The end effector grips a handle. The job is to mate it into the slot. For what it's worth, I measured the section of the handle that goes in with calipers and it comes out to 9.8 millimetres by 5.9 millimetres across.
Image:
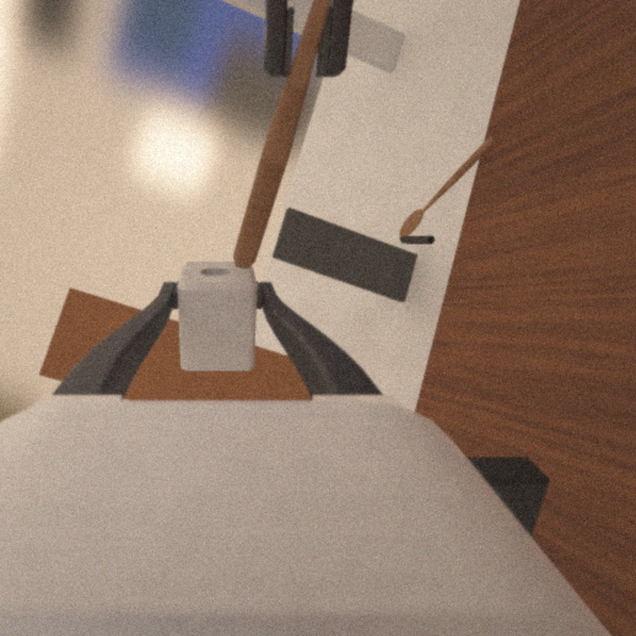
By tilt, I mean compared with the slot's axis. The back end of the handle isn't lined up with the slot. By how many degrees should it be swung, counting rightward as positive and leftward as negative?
-13°
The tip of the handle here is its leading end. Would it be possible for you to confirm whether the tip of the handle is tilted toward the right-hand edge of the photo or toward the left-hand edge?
It is tilted toward the left-hand edge.
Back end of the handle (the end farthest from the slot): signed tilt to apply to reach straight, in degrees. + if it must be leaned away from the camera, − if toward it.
11°
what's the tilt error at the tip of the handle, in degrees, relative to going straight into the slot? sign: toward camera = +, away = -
-11°
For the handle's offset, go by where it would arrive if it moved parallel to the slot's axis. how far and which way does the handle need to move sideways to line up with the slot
11.1 mm left
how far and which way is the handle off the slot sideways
11.1 mm right
